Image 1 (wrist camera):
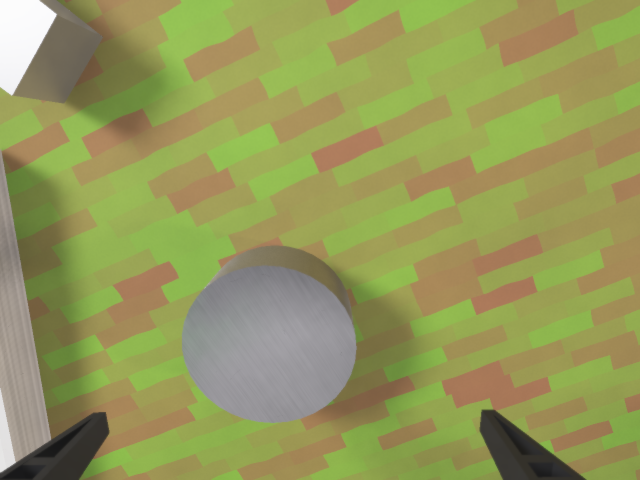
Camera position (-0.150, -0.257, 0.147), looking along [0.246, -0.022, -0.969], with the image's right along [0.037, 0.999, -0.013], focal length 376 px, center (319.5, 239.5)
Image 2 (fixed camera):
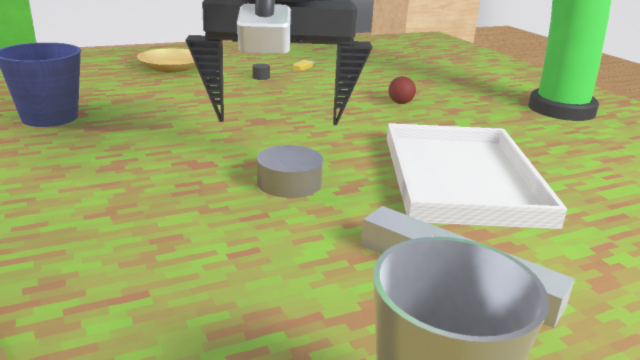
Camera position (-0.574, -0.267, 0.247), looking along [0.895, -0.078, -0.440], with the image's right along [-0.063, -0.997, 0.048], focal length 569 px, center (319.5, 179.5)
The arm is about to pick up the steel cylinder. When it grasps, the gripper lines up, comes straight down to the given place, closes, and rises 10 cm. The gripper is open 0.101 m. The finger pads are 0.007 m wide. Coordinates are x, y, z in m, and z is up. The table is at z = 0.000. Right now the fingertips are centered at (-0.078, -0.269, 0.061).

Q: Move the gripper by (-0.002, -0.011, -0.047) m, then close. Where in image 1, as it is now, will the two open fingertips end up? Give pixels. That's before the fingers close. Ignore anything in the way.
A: (145, 331) and (402, 328)

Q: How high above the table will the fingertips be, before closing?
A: 0.014 m

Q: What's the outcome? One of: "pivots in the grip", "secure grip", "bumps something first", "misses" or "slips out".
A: secure grip

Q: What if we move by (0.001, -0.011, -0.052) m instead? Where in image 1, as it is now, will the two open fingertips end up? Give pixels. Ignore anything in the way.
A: (153, 332) and (401, 330)

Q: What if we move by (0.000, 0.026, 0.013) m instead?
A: (183, 459) and (613, 457)

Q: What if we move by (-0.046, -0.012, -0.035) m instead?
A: (107, 230) and (412, 225)

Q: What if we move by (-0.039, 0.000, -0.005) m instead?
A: (92, 281) and (483, 276)

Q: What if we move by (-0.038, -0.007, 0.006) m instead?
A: (35, 304) and (472, 299)
